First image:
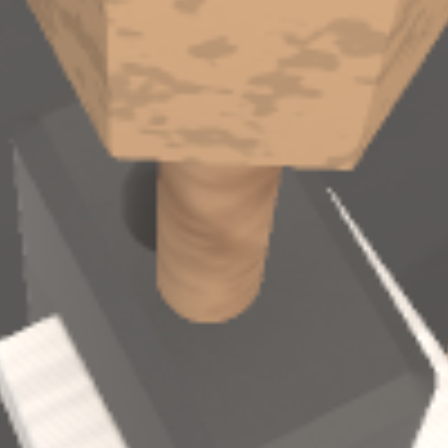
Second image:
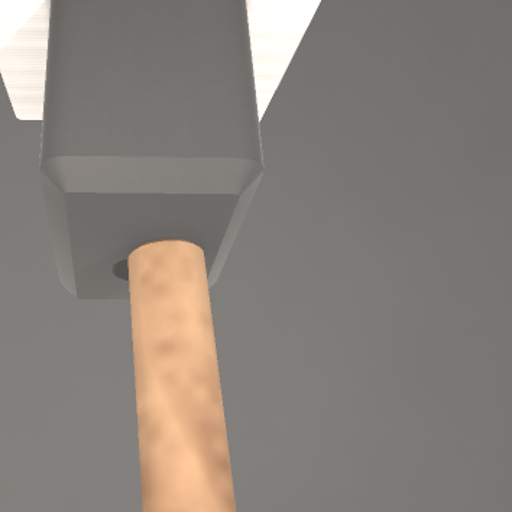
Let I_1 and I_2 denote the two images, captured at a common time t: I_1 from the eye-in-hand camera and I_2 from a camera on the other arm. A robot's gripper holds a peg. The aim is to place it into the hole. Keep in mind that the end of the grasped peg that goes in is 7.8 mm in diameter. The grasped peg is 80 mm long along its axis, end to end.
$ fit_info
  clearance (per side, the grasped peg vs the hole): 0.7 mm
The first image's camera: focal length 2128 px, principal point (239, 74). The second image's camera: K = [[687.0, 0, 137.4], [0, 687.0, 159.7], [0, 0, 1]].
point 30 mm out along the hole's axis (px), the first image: (194, 4)
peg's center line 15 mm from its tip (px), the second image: (179, 404)
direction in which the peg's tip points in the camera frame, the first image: [-0.04, 0.38, 0.92]
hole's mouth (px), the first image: (181, 201)

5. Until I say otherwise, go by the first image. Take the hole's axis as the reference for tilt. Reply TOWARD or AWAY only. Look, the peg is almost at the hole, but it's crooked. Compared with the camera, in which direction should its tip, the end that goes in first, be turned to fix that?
TOWARD

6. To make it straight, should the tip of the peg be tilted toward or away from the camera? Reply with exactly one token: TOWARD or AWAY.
TOWARD
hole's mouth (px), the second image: (152, 269)
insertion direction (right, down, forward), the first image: [-0.05, 0.46, 0.89]
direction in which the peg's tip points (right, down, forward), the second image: [-0.06, -0.84, 0.54]
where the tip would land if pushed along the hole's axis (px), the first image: (208, 275)

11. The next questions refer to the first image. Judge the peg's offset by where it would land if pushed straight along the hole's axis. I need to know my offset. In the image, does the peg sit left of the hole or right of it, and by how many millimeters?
Right of it, 2 mm
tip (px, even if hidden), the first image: (208, 273)
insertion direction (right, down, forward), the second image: [-0.01, -0.88, 0.48]

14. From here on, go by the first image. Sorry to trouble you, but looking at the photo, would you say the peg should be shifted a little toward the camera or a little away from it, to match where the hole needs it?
away

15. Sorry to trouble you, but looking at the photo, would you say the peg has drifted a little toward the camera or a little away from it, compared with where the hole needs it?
toward
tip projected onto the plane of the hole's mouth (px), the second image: (165, 249)
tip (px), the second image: (165, 253)

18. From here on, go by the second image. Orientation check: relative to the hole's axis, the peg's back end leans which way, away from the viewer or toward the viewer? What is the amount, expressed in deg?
4.3° toward

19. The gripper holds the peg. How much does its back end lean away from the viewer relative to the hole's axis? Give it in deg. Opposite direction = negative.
-4.3
